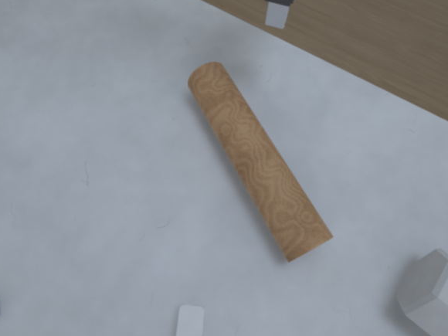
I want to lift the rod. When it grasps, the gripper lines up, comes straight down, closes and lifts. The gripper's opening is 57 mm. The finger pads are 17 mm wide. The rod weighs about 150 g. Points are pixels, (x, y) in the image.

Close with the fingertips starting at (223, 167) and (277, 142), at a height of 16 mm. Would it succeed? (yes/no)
yes
